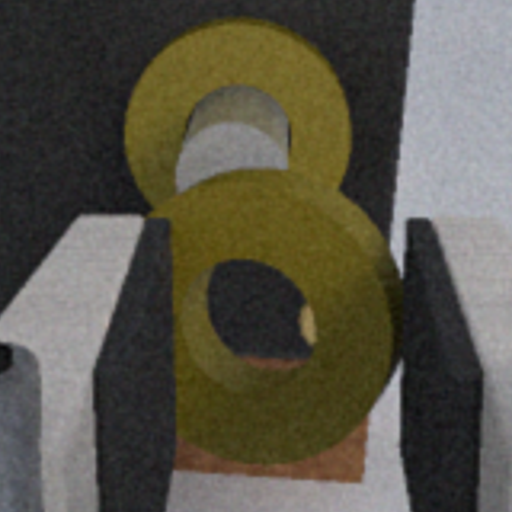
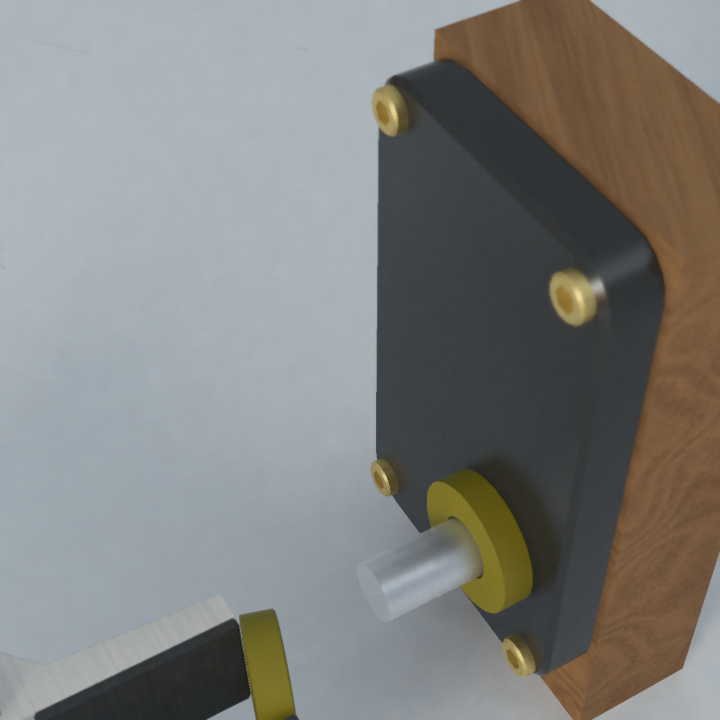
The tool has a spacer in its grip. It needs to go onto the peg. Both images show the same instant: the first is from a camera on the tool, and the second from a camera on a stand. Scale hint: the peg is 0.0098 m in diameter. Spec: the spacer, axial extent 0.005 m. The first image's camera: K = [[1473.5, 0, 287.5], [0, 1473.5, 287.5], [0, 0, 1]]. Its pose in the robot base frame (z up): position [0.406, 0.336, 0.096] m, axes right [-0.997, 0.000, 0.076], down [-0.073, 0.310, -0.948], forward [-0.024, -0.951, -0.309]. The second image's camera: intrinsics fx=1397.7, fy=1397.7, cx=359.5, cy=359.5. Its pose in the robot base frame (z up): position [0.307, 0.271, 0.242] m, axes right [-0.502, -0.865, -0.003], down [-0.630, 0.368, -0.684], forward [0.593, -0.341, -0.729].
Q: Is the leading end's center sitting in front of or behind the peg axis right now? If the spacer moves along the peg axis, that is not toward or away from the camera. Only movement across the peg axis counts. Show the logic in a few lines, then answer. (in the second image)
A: The second image: leading end at (287, 682), peg at (373, 592)
The first image: leading end at (269, 306), peg at (232, 178)
Let g be the gap along the axis, d the offset away from the second image's camera, and s the offset downward in the second image
s ≈ 6.2 mm
In the second image it looks 17.1 mm out along the axis: 0.96 g + 0.28 d = 17.1
In the first image it looks 9.3 mm out along the axis: 0.24 g + 0.88 d + 0.4 s = 9.3
Solving: g = 16.9 mm, d = 3.1 mm
Final answer: behind
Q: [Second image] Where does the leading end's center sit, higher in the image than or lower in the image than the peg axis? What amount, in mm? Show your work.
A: Leading end at (287, 682), peg at (373, 592)
Gap along the axis ≈ 16.9 mm
Pushed straight on, it lands at (386, 632)
Its miss has a component of 41.6 px toward the bottom of the picture
Scale that way ≈ 6.73 px/mm
Offset = 41.6 / 6.73 = 6.2 mm
Final answer: lower, 6.2 mm
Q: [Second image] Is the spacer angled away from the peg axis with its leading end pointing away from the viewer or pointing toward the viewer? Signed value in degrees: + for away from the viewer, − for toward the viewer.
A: -9
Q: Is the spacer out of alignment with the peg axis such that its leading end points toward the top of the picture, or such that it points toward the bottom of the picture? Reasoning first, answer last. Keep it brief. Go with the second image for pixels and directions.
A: Leading end at (287, 682)
10 mm back along its center line: (219, 696)
If it were straight, that would be at (226, 713)
The difference has a component of 18.3 px toward the top of the picture
At about 6.99 px/mm, that's 18.3 / 6.99 = 2.6 mm
Its tail end leans asin(2.6 / 10) = 15° that way, so its leading end points toward the bottom of the picture
Final answer: down
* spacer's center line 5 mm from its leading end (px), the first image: (248, 325)
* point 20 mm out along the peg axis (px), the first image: (222, 242)
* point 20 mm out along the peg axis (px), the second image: (254, 651)
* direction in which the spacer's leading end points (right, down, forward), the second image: [0.98, -0.16, 0.14]
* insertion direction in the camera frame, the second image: [0.87, -0.37, 0.34]
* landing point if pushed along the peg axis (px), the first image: (271, 244)
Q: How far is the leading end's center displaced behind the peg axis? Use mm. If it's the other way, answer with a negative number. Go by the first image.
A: 5.7
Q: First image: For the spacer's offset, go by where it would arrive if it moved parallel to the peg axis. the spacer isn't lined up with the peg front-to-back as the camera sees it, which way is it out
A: back, away from the camera
